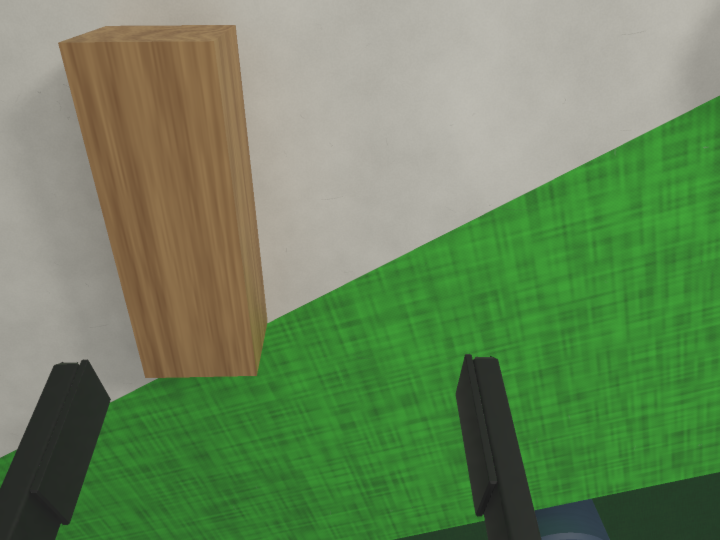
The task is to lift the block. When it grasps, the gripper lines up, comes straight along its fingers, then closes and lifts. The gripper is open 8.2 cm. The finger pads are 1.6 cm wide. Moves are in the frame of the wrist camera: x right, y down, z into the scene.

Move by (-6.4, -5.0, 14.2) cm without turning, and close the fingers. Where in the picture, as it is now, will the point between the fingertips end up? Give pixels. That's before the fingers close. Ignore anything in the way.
(190, 218)

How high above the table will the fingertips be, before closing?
1.8 cm

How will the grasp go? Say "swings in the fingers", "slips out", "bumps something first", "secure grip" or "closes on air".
secure grip

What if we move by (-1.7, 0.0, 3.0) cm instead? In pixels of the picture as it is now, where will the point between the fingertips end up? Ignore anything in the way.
(235, 356)

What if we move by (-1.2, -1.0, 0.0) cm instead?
(231, 335)

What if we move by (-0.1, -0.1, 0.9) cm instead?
(282, 364)

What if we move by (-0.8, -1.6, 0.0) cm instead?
(245, 308)
